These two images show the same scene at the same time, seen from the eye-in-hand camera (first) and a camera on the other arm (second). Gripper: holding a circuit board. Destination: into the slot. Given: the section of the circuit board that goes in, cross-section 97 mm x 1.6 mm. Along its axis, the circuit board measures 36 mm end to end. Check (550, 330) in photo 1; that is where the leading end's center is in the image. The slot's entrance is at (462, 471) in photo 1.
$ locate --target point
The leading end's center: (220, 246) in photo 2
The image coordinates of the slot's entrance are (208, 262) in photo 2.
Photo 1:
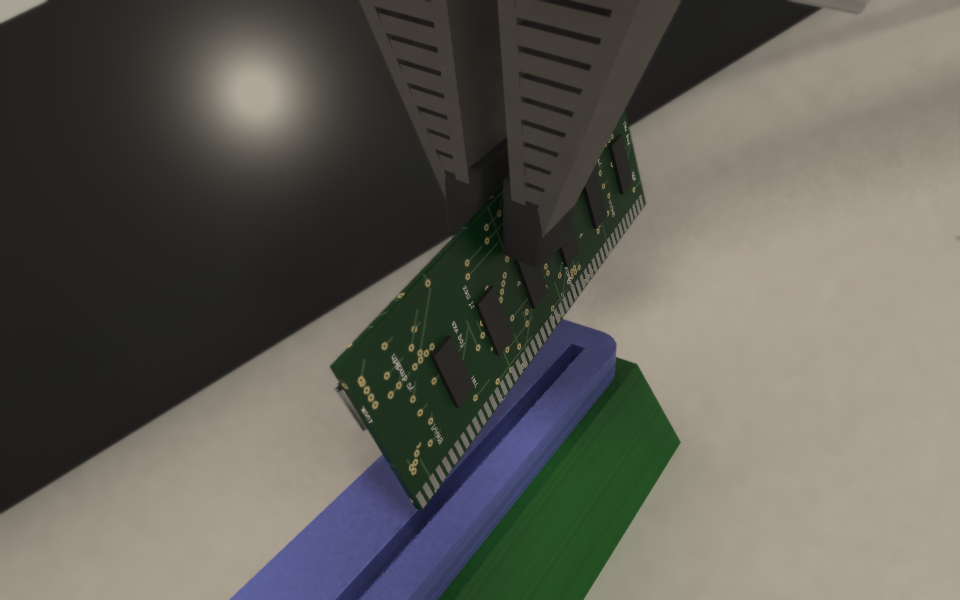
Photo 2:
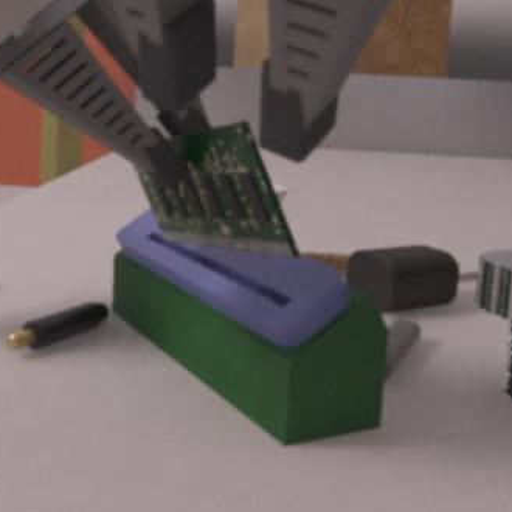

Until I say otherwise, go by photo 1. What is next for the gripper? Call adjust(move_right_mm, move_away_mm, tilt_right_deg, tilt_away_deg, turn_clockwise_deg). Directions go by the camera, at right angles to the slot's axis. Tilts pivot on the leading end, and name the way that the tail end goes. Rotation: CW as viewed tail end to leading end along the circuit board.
adjust(-19.9, -22.9, 15, 3, -1)

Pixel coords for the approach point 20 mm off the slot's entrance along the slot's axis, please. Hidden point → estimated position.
(454, 395)

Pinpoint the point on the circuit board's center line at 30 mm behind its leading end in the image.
(509, 214)

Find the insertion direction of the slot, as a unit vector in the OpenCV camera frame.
[0.06, 0.84, 0.54]

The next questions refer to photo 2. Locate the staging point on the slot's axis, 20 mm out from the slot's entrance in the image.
(181, 215)

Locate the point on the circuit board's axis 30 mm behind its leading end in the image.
(182, 154)

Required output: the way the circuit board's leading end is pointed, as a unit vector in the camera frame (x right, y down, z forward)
[0.37, 0.92, 0.13]

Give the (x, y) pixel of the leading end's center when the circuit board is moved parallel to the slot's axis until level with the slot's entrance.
(245, 291)

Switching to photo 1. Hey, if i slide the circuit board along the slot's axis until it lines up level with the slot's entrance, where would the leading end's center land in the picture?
(551, 392)
